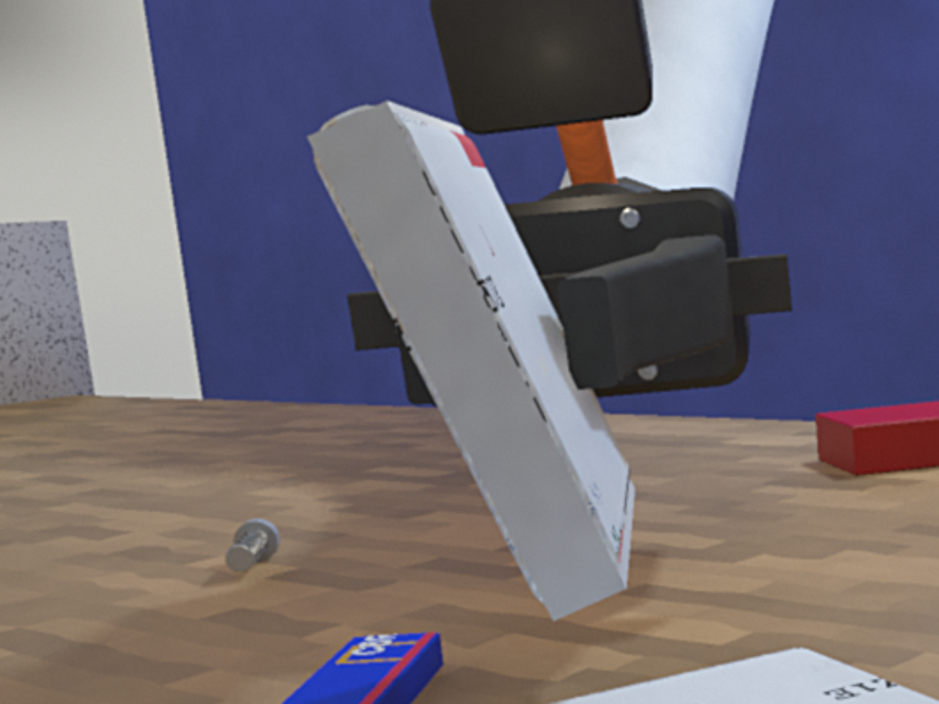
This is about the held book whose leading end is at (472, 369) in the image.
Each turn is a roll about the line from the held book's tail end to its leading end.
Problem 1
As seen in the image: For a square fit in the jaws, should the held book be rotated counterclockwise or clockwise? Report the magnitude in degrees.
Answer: clockwise, 18.5°
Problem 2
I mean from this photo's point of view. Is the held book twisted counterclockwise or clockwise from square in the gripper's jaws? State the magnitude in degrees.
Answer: counterclockwise, 18.5°
